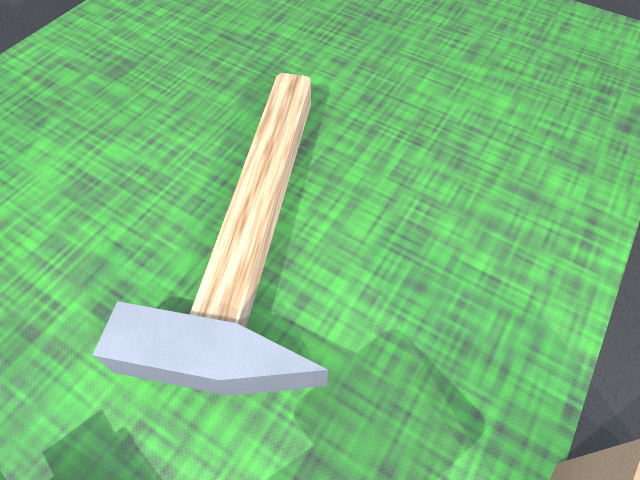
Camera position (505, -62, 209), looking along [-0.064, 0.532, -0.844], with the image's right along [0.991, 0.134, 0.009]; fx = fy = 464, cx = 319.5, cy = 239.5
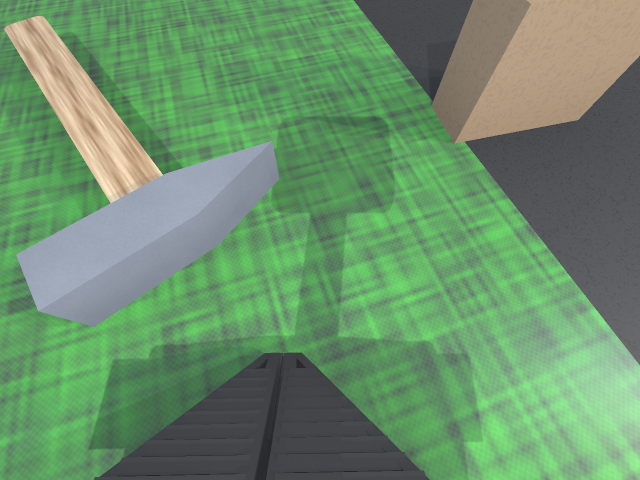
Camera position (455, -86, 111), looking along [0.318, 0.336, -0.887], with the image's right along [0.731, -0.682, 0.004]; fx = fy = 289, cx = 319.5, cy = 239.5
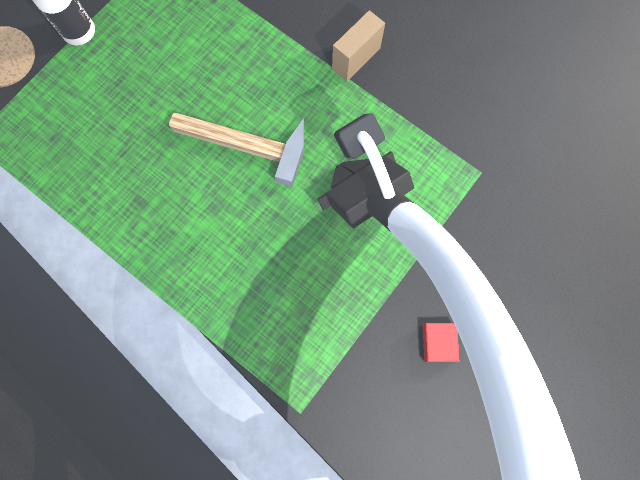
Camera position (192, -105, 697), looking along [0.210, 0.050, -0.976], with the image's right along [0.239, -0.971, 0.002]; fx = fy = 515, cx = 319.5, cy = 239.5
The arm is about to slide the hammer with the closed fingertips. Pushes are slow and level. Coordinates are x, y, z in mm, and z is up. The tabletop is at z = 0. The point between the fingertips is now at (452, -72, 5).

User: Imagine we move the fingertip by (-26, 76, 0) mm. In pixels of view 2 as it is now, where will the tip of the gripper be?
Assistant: (112, 261)

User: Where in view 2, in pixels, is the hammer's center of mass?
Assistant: (148, 215)

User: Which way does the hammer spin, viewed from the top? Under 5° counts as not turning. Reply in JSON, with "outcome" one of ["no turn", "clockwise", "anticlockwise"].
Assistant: {"outcome": "clockwise"}

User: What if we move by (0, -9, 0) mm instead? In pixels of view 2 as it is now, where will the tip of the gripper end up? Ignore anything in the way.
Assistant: (301, 385)

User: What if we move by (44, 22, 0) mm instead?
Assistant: (331, 241)
